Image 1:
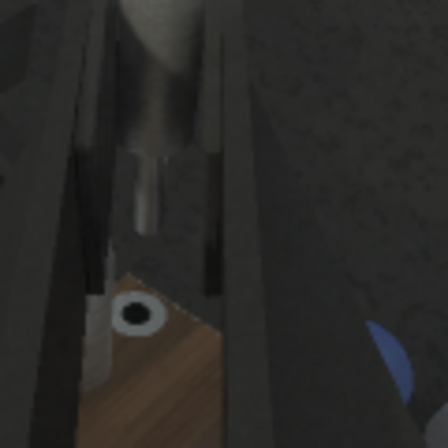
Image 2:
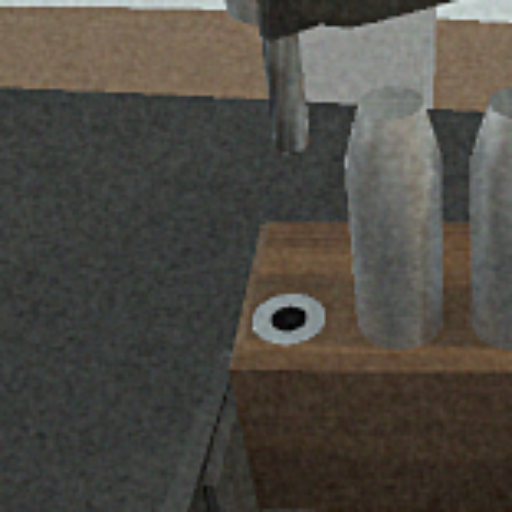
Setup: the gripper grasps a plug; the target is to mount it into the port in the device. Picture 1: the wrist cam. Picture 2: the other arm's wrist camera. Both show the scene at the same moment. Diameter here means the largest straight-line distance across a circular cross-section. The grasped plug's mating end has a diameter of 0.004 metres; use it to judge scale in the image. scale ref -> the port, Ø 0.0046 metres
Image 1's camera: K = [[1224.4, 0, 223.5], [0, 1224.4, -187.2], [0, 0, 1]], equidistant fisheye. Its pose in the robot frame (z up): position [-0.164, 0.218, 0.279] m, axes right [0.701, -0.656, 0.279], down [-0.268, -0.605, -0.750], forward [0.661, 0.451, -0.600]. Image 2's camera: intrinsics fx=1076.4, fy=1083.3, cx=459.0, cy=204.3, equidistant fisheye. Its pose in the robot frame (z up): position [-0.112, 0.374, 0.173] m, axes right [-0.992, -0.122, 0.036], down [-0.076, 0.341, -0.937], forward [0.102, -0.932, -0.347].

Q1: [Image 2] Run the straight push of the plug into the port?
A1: Not yet. Shift the plug 2.8 mm left and 2.4 mm towards the camera. Then slide it straight in.
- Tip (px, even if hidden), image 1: (147, 227)
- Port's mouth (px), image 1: (136, 314)
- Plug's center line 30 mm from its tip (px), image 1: (158, 56)
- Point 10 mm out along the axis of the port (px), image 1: (138, 271)
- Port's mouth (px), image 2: (289, 318)
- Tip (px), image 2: (292, 147)
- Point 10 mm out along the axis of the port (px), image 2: (280, 255)
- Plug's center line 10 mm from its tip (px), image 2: (283, 69)
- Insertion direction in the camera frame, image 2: [0.00, 0.80, 0.60]
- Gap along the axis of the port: 23.2 mm
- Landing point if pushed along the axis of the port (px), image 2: (309, 303)
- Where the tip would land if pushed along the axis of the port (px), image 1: (141, 332)
